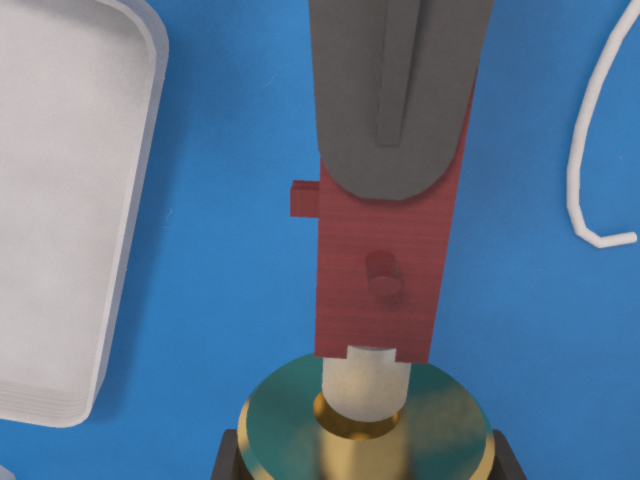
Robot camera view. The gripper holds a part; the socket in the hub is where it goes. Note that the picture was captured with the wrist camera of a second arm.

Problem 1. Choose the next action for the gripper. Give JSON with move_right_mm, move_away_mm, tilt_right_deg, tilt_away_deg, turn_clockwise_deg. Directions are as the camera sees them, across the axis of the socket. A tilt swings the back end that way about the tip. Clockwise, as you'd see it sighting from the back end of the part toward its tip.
{"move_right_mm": -1.3, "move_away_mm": -2.7, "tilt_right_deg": -2, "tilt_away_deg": 4, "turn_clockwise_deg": 0}
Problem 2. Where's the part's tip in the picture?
[363, 391]
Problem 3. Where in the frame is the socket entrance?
[356, 408]
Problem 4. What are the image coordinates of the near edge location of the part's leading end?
[362, 421]
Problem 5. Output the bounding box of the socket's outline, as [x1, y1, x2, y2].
[313, 381, 400, 439]
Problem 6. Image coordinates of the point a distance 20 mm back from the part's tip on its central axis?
[371, 307]
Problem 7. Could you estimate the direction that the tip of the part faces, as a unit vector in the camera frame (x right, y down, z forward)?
[-0.04, 0.90, 0.43]
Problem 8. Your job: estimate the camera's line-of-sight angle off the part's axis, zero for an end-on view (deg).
48
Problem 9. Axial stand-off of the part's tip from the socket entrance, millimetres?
2 mm
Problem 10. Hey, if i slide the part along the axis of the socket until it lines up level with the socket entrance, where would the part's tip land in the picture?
[363, 399]
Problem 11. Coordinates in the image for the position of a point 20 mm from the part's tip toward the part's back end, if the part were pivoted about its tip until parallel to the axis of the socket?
[367, 303]
